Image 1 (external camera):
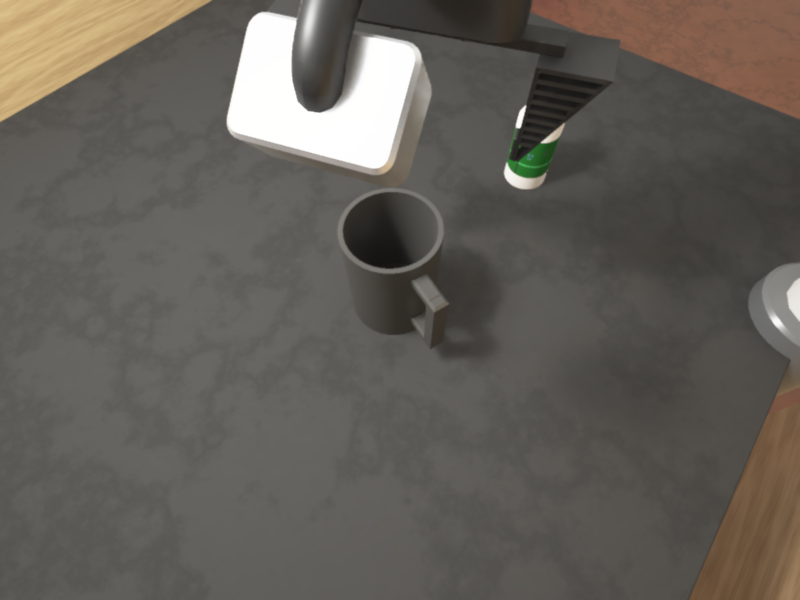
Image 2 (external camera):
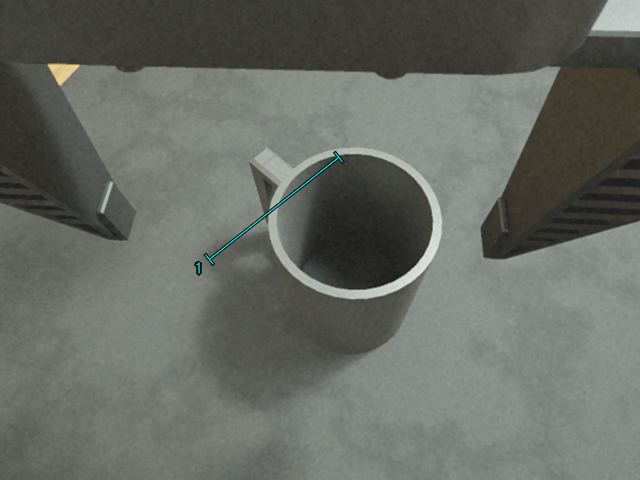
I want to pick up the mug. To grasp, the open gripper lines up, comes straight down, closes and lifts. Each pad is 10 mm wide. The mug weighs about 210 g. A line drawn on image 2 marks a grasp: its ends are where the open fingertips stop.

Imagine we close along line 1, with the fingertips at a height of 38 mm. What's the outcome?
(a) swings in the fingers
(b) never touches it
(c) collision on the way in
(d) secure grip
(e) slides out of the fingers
d
